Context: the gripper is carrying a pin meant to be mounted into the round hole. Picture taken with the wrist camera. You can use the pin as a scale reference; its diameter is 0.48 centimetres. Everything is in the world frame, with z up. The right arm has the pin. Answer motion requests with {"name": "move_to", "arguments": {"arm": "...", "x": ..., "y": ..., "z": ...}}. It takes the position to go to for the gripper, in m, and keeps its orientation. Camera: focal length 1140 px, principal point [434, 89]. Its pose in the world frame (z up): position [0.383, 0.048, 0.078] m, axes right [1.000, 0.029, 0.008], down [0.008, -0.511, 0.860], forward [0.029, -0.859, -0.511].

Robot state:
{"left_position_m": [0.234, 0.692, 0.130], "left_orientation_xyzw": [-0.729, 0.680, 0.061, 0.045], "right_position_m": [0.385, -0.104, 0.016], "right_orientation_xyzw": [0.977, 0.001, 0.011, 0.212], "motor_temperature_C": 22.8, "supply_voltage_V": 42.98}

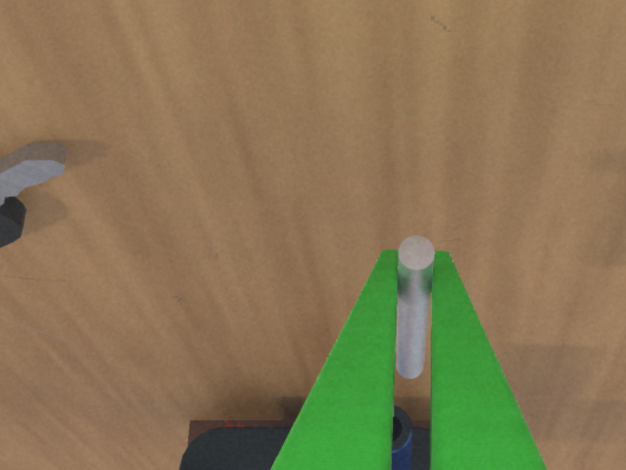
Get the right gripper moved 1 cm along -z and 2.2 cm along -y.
{"name": "move_to", "arguments": {"arm": "right", "x": 0.385, "y": -0.126, "z": 0.006}}
